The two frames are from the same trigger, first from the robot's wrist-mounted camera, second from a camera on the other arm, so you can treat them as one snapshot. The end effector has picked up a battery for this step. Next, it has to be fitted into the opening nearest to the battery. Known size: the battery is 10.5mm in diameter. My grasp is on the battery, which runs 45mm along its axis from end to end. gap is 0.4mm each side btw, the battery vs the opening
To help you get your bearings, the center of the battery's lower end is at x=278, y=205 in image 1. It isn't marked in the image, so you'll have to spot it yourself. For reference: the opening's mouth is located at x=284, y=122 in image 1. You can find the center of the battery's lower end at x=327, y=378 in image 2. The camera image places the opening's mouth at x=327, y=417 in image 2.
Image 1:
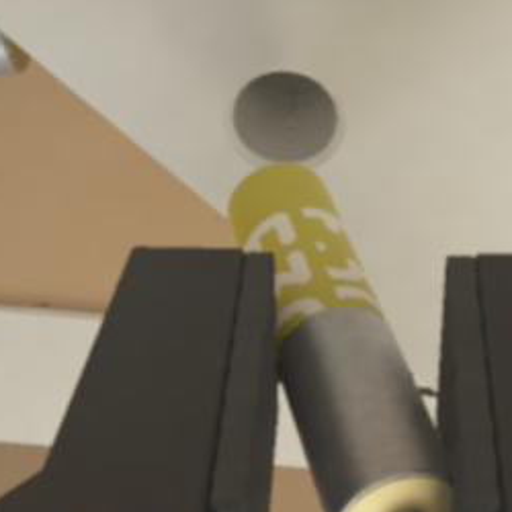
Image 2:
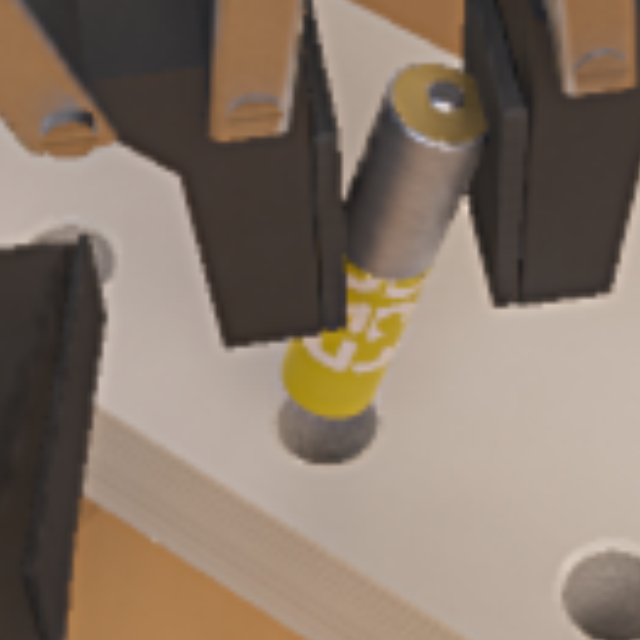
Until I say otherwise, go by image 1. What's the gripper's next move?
Swing the battery's rear end 16° left, pivoting on its tip. Move the battery 3 mm closer to the camera. Then push it straight in.
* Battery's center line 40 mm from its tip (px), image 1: x=387, y=486
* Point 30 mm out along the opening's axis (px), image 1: x=264, y=290
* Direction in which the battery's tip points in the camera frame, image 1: [-0.26, -0.57, 0.78]
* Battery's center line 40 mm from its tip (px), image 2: x=430, y=131
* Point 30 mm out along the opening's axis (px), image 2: x=318, y=253
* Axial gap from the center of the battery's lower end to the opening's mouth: 12 mm
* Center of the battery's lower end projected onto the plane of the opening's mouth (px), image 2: x=331, y=439
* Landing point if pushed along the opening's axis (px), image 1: x=284, y=146

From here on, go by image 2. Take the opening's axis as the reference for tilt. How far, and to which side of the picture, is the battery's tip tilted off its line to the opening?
16° to the left

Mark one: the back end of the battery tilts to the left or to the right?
right
